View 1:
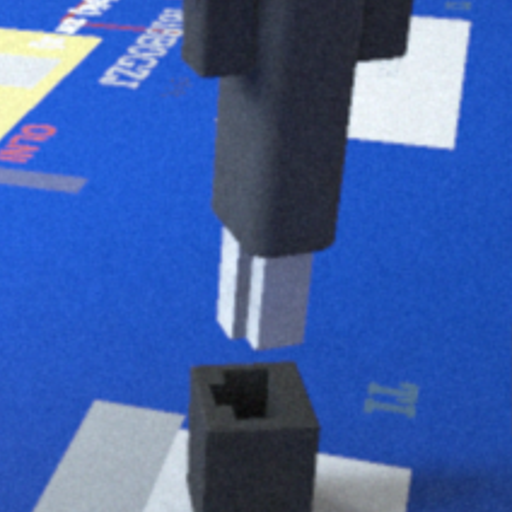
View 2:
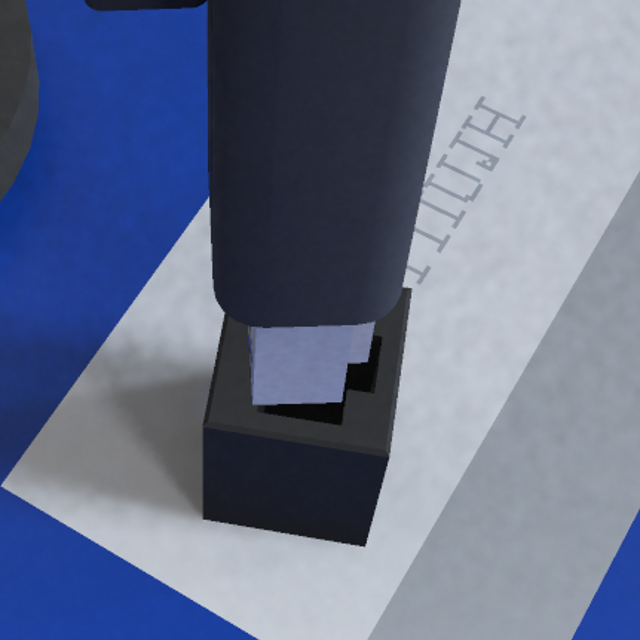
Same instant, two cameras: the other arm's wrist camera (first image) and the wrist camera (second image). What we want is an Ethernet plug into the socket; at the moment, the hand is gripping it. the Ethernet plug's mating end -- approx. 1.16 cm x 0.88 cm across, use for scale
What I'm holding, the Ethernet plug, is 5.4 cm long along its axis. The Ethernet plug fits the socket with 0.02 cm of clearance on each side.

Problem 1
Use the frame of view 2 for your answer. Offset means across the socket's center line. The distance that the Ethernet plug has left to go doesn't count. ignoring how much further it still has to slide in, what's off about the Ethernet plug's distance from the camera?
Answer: it's too close
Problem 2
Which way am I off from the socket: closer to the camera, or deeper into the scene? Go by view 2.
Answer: Closer to the camera.
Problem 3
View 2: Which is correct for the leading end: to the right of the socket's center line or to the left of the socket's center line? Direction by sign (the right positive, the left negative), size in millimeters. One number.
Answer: -1.5
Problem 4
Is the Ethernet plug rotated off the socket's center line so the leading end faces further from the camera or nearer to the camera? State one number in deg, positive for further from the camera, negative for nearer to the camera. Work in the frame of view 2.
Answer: -2
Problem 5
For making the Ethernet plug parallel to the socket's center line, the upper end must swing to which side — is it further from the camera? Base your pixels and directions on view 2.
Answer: No
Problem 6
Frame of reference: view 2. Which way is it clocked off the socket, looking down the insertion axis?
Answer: Counterclockwise
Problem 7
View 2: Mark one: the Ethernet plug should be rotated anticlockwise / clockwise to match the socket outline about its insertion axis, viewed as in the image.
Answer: clockwise
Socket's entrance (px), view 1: (253,393)
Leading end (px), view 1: (262,325)
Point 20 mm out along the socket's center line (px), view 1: (261,263)
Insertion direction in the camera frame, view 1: [0.00, 0.87, 0.49]
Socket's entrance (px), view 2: (309,354)
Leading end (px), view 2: (292,337)
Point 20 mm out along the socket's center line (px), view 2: (326,224)
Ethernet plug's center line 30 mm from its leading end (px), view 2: (315,83)
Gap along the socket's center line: 8.7 mm
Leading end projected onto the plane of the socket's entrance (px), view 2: (286,387)
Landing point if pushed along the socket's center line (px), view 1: (258,378)
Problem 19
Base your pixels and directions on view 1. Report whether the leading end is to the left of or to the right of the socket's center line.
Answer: Right
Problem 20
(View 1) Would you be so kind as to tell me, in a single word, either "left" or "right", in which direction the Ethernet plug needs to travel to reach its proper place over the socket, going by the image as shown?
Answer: left
